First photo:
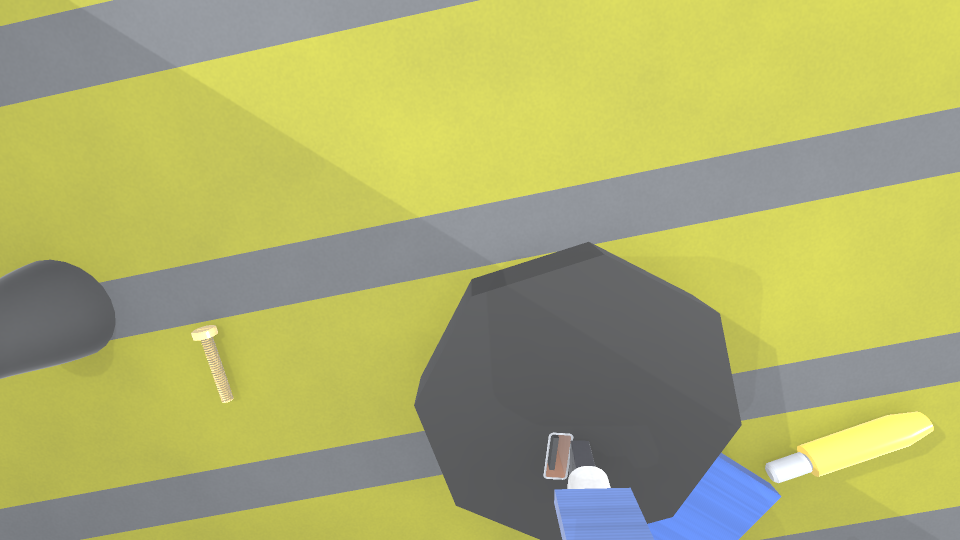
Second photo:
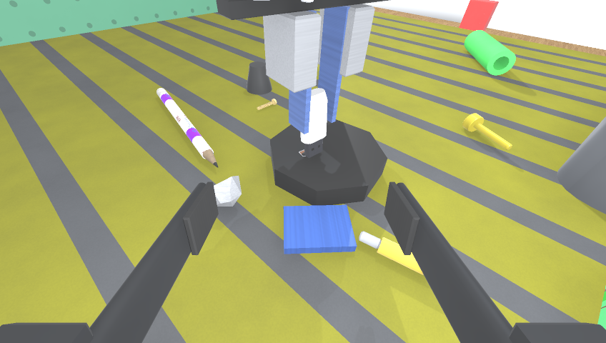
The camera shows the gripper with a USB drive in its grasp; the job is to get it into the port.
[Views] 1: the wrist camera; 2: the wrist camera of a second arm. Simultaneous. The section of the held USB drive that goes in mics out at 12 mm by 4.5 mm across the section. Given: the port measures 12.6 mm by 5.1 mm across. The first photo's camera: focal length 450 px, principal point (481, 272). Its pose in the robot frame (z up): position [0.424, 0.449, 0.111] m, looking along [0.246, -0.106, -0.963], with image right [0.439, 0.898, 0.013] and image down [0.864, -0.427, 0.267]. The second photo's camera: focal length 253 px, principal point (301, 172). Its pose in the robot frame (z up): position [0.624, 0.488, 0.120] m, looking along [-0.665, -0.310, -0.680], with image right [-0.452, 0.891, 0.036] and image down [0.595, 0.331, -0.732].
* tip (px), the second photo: (313, 153)
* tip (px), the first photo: (578, 460)
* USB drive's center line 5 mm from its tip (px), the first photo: (581, 474)
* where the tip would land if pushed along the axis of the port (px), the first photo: (577, 456)
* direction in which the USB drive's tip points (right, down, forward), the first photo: [0.06, -0.29, 0.95]

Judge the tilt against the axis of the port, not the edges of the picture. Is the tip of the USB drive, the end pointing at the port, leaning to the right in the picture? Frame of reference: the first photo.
Yes

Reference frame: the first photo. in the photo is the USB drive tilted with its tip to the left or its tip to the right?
right

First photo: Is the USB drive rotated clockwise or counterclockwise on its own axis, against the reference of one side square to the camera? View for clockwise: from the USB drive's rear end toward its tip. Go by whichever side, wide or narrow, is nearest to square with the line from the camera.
clockwise

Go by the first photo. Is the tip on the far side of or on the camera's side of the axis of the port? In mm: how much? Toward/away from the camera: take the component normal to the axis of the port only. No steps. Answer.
far side, 1.5 mm
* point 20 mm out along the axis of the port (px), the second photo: (310, 125)
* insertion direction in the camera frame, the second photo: [-0.04, 0.73, 0.68]

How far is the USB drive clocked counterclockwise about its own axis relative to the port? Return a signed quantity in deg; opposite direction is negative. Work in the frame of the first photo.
5
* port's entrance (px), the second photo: (309, 151)
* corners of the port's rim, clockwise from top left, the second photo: (299, 152), (314, 146), (318, 150), (303, 156)
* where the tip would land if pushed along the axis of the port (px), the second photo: (313, 155)
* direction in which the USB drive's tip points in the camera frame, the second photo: [0.03, 0.76, 0.65]

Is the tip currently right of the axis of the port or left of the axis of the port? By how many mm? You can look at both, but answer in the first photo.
right, 4.6 mm

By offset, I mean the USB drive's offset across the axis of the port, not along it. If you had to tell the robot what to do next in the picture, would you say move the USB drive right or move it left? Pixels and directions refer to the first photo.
I'd say move it left.
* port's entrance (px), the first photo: (558, 456)
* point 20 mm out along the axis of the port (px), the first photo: (575, 519)
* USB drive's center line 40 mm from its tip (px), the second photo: (313, 95)
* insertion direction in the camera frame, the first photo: [-0.01, -0.27, 0.96]
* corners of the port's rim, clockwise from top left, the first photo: (551, 434), (571, 435), (565, 477), (545, 476)

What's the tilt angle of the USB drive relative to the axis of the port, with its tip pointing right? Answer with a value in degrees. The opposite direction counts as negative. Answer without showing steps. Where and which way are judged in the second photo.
4

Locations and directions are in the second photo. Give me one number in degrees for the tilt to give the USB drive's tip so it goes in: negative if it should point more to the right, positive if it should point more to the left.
+4°

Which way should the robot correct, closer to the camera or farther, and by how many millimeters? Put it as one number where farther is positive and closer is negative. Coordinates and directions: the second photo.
+3.7 mm

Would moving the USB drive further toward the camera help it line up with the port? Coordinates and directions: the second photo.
No
